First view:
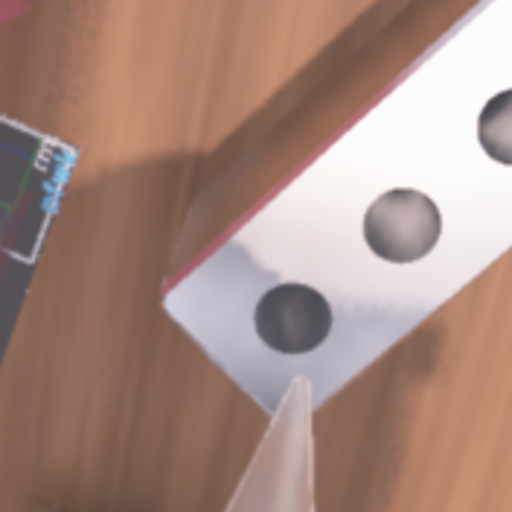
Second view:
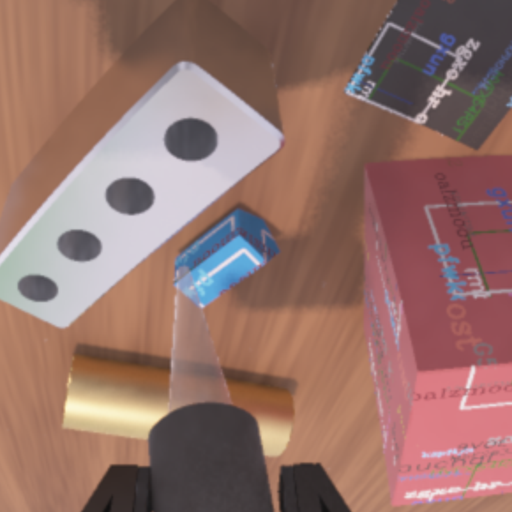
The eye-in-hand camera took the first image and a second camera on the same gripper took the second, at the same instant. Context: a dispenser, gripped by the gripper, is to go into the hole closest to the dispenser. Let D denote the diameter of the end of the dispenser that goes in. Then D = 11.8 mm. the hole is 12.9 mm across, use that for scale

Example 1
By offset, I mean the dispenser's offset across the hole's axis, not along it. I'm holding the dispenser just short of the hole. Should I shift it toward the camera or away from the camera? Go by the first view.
I should shift it away from the camera.
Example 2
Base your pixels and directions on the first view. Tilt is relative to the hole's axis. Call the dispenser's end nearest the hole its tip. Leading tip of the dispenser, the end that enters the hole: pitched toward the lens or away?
Toward the lens
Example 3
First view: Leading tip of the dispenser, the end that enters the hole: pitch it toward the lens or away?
Away
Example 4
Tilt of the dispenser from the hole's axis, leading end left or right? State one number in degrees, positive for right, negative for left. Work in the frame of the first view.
6
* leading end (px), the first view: (301, 383)
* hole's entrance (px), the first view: (293, 319)
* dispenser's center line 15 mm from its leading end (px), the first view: (286, 450)
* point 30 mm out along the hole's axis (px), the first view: (290, 409)
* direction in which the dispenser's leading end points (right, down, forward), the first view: [0.14, -0.32, 0.94]
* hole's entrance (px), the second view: (191, 140)
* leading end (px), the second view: (183, 270)
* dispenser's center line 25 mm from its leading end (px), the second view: (195, 365)
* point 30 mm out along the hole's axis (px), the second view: (187, 223)
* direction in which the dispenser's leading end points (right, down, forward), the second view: [-0.11, -0.82, 0.57]
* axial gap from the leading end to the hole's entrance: 0.036 m
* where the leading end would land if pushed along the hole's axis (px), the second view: (187, 164)
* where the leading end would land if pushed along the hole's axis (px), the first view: (302, 278)
